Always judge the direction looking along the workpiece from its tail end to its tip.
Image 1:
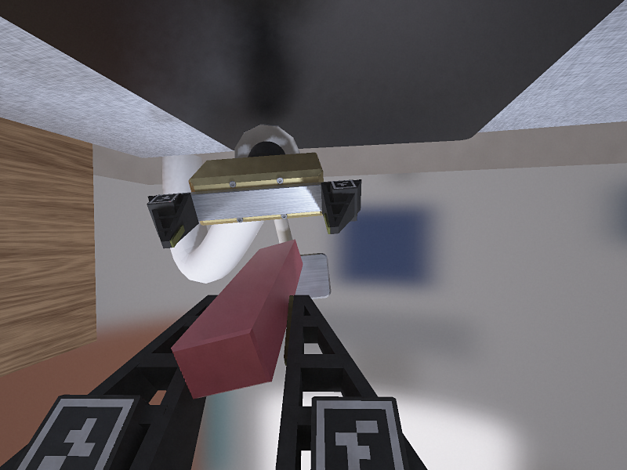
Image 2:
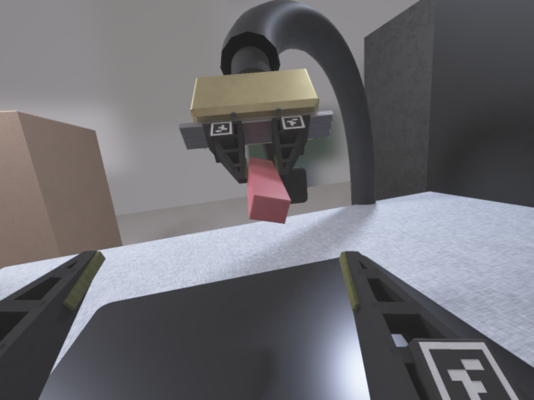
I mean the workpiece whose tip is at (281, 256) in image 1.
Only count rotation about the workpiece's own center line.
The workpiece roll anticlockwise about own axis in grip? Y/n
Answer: yes
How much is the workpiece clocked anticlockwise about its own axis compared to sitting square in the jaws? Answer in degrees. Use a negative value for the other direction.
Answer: 16
